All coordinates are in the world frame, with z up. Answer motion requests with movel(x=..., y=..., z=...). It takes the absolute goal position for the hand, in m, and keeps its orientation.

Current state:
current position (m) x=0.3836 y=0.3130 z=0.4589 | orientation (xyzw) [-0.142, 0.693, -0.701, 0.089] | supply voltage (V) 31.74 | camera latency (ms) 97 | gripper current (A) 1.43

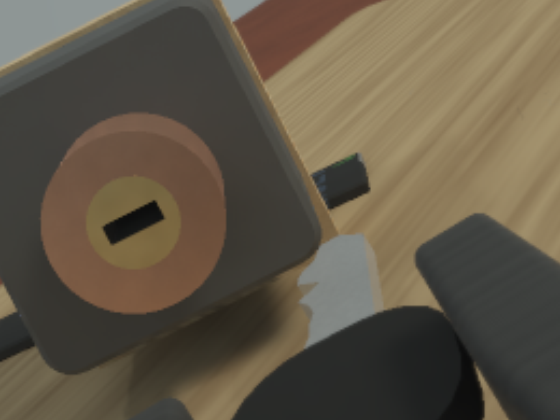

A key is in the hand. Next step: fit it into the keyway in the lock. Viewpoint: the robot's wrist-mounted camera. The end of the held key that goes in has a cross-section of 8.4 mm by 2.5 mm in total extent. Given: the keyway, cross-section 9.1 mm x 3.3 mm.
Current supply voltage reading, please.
31.74 V
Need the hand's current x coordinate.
0.3836
